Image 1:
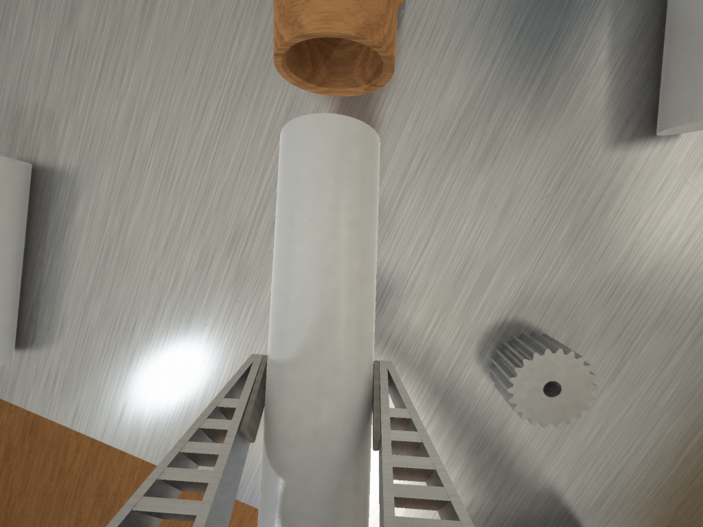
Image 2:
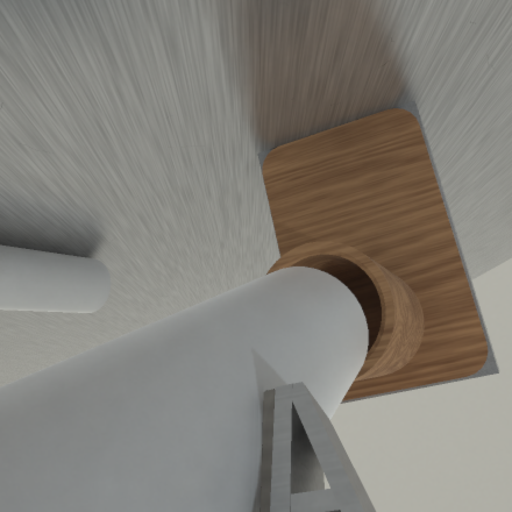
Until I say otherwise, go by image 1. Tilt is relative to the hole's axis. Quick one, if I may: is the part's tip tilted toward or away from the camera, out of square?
Away
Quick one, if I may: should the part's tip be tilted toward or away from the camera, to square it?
Toward
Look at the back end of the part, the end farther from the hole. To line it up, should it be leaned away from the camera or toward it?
Away
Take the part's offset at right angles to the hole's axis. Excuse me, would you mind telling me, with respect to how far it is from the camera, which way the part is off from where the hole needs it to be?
Too near the camera
